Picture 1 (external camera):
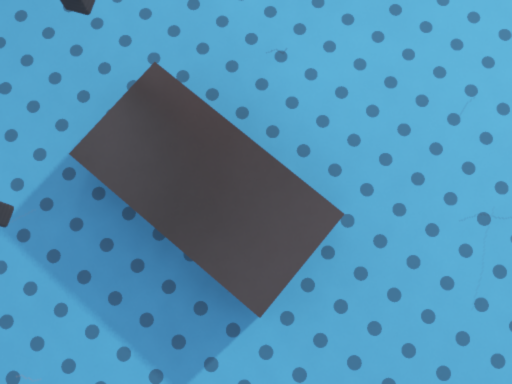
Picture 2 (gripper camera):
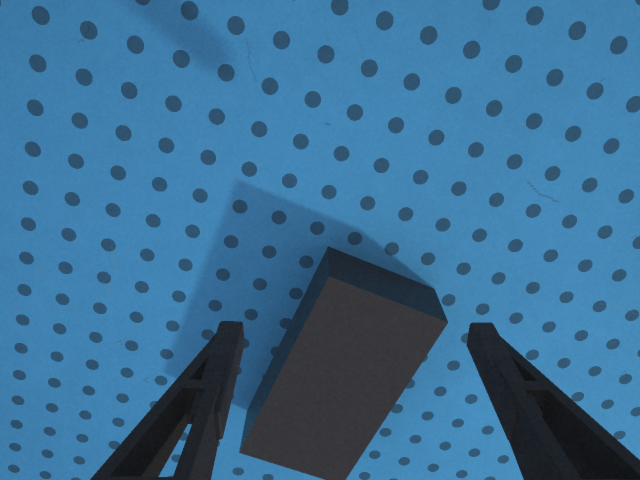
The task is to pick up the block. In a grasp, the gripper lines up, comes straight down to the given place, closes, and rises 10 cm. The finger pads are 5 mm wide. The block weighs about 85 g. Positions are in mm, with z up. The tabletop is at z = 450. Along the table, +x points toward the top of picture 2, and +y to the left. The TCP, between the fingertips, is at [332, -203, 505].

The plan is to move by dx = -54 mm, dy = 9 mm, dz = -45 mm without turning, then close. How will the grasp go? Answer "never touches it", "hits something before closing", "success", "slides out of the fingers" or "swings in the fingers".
success

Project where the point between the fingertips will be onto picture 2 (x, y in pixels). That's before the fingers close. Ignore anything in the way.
[323, 378]

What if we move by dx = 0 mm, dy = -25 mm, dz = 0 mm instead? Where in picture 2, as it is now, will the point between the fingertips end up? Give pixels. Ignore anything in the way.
[445, 333]

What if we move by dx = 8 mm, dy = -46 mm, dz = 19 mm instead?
[557, 351]
